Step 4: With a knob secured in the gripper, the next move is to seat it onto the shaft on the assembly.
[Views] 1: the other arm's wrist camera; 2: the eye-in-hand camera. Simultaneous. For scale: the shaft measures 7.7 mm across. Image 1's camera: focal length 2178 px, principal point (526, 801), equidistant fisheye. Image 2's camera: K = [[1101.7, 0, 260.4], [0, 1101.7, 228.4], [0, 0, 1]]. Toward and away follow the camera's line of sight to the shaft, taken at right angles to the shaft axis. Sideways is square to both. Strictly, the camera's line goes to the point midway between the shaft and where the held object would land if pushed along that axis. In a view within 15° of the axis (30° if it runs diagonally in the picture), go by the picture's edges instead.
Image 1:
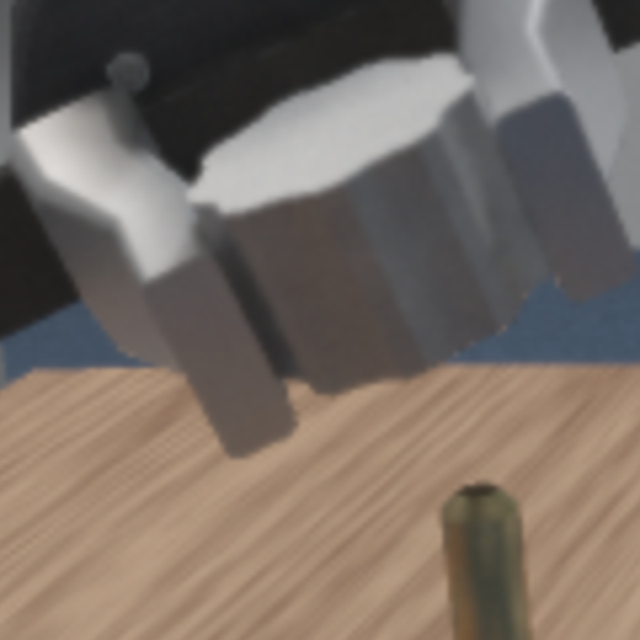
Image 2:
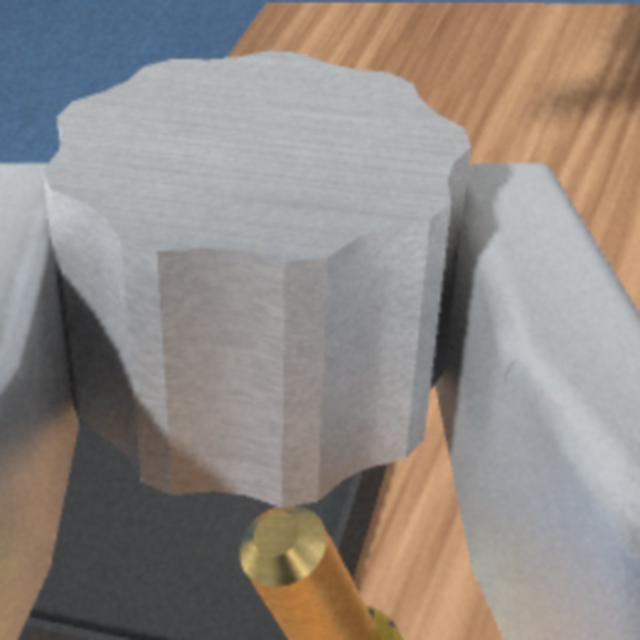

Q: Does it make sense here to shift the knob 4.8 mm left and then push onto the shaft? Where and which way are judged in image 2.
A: No. Tilt the knob's tail end 20° left, pivoting on its bottom. Then make that move, and slide it straight on.
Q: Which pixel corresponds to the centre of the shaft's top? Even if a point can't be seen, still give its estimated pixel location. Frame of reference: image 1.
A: (478, 490)
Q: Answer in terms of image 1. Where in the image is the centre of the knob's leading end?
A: (413, 311)
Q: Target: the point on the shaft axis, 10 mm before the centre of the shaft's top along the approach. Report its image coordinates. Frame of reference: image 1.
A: (467, 388)
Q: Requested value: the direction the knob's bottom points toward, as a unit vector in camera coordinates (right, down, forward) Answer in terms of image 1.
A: [0.36, 0.72, 0.59]
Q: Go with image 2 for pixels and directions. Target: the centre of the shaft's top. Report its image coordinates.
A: (276, 533)
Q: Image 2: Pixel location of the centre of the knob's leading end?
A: (257, 369)
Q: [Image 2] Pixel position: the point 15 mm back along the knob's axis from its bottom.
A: (256, 195)
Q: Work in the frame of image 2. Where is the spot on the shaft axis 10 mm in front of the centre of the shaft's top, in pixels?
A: (237, 467)
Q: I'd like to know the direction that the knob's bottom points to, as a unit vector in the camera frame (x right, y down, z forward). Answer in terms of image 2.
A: [0.00, 0.83, 0.55]
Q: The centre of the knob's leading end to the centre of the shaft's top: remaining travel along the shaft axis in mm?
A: 18.4 mm
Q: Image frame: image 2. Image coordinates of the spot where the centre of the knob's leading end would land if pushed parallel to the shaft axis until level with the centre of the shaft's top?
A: (325, 504)
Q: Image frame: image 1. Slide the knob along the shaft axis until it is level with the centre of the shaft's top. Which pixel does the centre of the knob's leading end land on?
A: (434, 502)
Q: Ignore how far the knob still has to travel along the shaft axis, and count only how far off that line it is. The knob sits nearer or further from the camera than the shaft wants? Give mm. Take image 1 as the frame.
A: Nearer, 2.3 mm.
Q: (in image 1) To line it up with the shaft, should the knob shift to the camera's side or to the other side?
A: the other side
